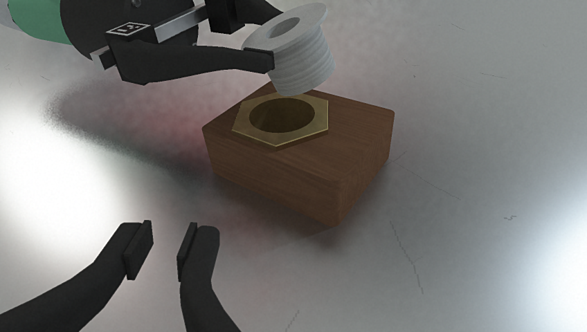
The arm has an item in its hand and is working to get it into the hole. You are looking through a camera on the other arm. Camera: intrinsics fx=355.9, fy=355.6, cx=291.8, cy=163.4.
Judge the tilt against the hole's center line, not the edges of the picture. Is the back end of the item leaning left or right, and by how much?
Left, 21.3°
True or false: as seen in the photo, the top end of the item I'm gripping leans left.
True
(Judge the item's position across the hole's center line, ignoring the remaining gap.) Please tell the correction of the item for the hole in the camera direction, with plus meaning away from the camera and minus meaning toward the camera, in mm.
-14.0 mm
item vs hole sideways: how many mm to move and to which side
14.3 mm, left
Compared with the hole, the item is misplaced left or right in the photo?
Right
